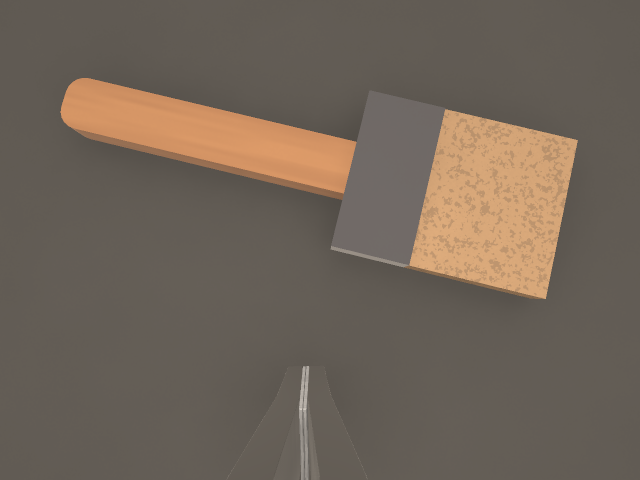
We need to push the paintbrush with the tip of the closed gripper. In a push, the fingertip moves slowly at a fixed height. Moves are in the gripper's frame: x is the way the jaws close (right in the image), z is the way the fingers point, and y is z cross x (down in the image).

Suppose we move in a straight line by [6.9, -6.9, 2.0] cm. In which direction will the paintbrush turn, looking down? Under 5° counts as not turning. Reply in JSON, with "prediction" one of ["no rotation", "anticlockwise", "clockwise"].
{"prediction": "anticlockwise"}
